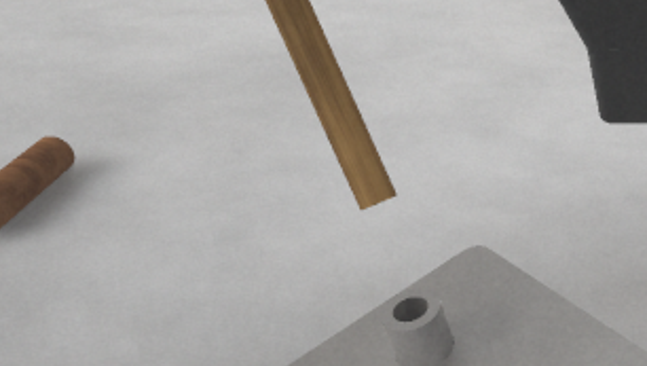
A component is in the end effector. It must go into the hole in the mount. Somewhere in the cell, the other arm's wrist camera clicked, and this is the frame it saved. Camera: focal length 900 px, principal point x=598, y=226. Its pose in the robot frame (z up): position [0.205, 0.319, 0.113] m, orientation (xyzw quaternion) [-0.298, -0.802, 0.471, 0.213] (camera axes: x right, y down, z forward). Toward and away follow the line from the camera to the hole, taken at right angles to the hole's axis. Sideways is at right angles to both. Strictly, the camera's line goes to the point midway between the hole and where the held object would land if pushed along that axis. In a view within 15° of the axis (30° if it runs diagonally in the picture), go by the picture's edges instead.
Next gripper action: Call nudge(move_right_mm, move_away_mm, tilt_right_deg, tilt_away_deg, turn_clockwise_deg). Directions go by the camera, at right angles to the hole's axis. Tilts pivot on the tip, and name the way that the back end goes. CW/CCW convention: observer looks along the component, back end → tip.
nudge(-1.0, 2.3, 4, -35, 0)
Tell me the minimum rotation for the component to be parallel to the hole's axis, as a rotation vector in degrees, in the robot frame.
[-33, 8, 9]
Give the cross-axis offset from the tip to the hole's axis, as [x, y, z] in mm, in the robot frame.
[0.1, -2.5, 0.0]
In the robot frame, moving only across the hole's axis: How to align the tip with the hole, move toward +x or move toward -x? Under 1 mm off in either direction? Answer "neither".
neither
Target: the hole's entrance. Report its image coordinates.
x=410, y=309
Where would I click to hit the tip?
x=379, y=202
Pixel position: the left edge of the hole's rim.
x=393, y=315
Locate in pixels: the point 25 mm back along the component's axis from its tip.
x=297, y=21
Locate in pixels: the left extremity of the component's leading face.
x=360, y=210
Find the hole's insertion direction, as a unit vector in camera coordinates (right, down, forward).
[0.14, 0.78, 0.62]
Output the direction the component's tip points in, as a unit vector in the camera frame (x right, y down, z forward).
[0.39, 0.91, 0.09]
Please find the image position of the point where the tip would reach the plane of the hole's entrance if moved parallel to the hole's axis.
x=420, y=316
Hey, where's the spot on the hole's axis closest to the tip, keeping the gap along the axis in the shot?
x=368, y=196
